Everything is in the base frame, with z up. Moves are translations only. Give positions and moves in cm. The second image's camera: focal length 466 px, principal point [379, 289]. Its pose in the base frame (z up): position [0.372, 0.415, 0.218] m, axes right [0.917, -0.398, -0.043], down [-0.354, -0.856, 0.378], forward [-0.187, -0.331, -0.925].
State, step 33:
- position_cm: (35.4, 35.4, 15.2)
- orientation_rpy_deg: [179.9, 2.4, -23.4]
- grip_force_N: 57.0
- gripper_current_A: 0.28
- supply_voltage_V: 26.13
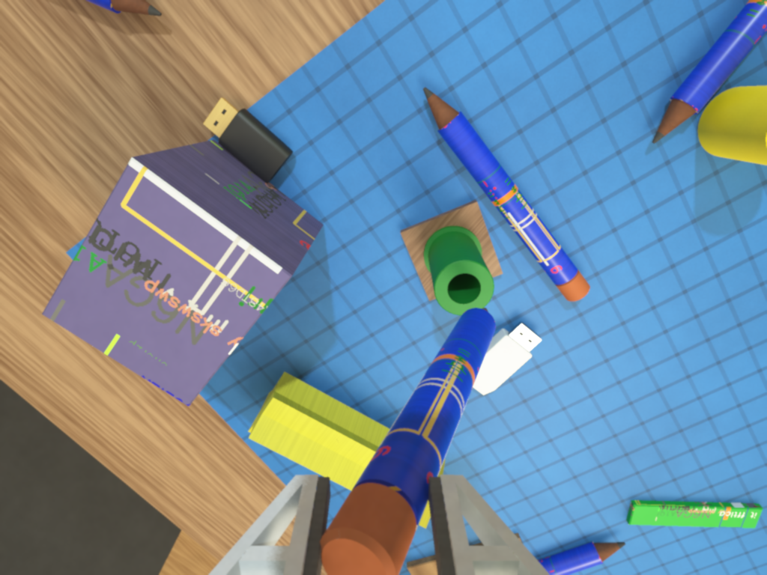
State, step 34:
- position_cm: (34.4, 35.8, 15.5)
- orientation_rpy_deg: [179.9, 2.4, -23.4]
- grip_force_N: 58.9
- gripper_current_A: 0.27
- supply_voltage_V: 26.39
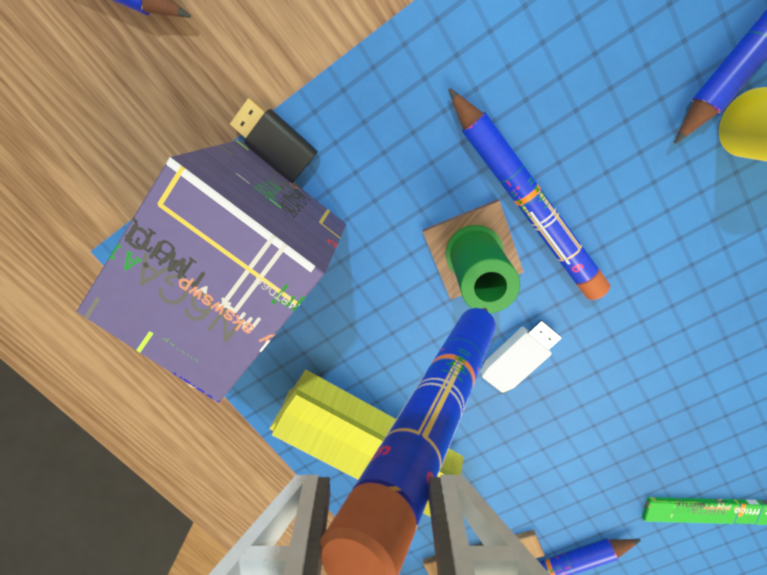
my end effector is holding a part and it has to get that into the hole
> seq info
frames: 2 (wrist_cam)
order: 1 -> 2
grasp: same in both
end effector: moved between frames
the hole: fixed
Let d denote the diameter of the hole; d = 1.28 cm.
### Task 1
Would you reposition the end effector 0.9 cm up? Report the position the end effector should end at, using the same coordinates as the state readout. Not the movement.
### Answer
(34.4, 35.8, 16.4)
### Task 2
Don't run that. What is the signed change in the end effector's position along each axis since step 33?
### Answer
(-1.0, 0.4, 0.3)
